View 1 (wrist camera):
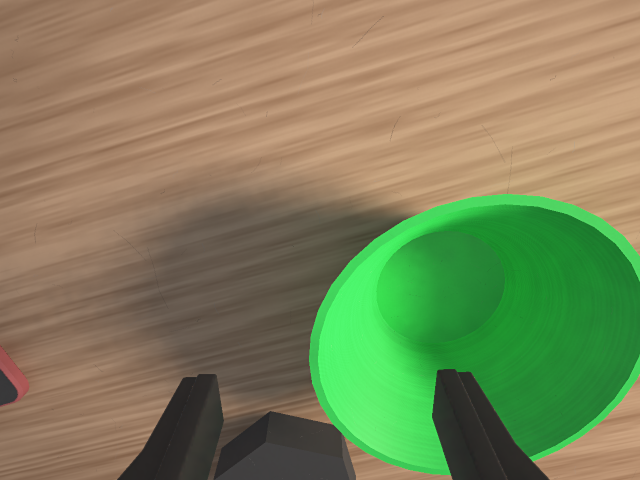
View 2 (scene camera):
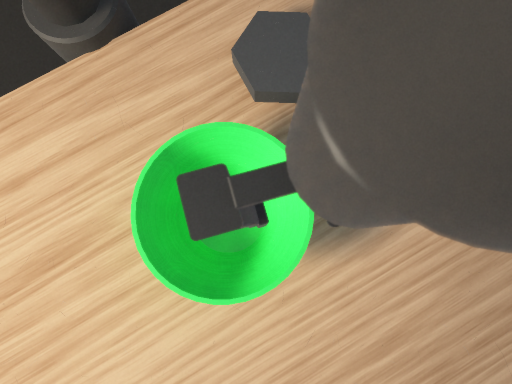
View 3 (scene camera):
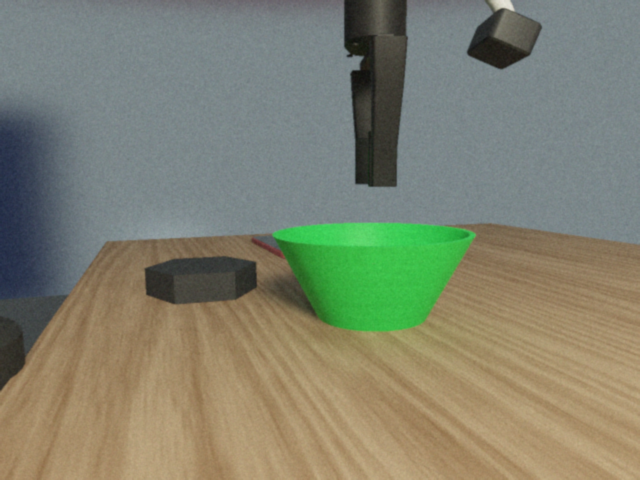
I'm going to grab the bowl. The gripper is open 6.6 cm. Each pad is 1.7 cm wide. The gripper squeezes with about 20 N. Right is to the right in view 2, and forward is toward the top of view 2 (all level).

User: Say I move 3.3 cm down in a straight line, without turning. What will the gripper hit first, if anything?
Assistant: Nothing
